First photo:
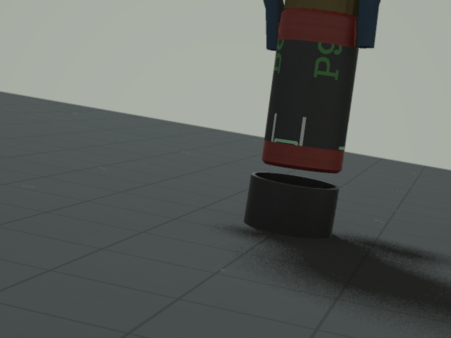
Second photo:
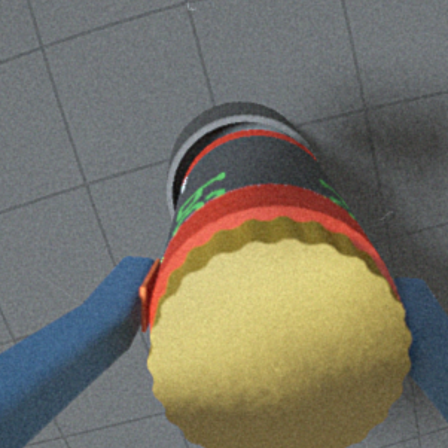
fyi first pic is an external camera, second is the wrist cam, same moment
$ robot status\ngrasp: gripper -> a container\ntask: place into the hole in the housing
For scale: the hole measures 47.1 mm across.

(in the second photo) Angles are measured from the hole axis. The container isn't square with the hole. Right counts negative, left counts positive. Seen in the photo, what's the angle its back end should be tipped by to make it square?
-2°
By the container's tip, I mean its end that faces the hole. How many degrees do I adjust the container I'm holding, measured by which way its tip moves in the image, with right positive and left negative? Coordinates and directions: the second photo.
-2°
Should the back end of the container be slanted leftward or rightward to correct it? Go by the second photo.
It should be slanted rightward.
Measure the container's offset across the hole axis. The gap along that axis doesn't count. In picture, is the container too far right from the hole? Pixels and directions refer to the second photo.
Yes
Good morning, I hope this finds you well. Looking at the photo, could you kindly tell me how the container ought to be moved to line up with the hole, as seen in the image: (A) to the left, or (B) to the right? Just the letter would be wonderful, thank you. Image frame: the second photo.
A
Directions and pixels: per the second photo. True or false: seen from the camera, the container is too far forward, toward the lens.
False
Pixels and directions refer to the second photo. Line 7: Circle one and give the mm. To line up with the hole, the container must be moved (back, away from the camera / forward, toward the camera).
Forward, toward the camera, 1.0 mm
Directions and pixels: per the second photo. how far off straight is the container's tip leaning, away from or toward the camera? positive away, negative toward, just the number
+3°
